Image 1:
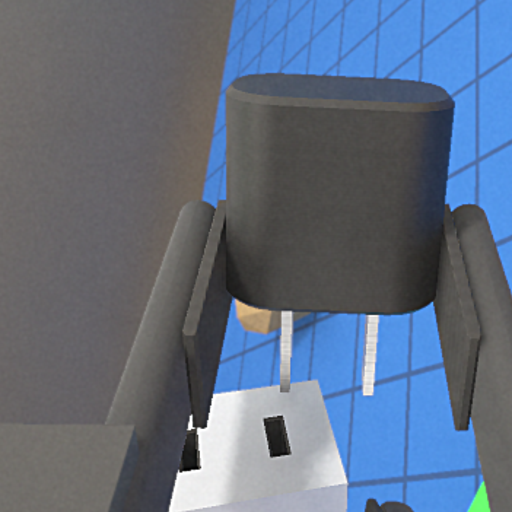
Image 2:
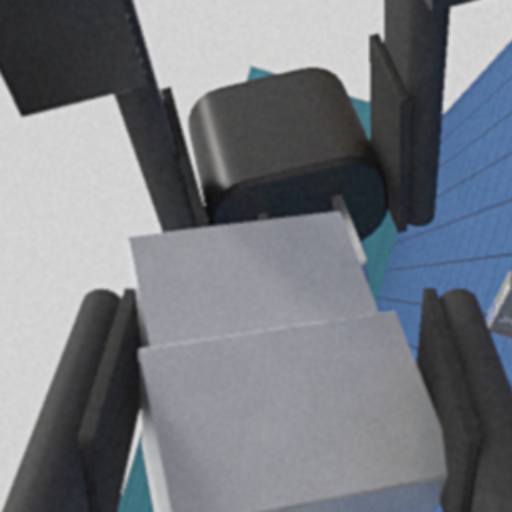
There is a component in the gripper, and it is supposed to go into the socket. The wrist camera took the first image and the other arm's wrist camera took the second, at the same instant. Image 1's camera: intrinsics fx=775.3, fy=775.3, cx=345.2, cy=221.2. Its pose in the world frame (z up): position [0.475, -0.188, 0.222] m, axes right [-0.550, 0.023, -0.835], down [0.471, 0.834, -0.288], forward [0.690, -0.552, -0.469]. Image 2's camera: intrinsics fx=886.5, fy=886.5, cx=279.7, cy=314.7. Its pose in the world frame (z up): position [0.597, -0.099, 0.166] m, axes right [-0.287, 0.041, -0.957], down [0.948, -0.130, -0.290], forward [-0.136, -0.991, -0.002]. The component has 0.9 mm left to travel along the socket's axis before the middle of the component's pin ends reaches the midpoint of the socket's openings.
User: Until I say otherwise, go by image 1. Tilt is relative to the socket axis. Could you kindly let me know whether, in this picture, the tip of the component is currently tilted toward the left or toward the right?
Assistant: The tip is tilted toward the left.

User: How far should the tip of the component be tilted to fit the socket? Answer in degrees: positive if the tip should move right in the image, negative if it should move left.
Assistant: +3°

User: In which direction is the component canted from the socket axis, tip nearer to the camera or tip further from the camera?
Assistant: Nearer

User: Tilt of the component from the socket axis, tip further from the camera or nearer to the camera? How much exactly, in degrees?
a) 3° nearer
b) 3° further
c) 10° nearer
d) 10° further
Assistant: c

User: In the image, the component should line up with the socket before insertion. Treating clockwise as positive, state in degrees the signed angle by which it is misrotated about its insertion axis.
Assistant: +13°

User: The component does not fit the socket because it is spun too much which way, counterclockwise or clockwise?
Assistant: clockwise

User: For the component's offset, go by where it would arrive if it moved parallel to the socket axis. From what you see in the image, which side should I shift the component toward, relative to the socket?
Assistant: The left

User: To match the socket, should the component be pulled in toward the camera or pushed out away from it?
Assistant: Pulled in
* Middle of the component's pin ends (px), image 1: (326, 384)
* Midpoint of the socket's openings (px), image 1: (233, 442)
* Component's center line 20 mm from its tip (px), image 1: (332, 267)
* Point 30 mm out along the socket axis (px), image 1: (219, 270)
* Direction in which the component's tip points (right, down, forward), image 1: [-0.05, 0.94, 0.34]
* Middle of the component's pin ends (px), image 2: (323, 286)
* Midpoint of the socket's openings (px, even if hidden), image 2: (231, 272)
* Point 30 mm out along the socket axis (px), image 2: (190, 126)
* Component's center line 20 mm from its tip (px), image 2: (297, 206)
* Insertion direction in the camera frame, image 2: [0.25, 0.81, -0.53]
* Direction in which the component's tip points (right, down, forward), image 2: [0.19, 0.71, -0.68]
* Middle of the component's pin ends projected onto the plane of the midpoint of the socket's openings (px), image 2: (325, 291)
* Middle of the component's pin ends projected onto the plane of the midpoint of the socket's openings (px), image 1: (326, 389)

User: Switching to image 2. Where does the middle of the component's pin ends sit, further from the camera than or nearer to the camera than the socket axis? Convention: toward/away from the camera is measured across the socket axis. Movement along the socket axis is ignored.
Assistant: Further

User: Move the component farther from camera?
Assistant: No

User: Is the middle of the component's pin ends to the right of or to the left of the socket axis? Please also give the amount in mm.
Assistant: 12.4 mm right

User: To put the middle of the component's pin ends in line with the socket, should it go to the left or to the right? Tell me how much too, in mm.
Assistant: 12.4 mm left
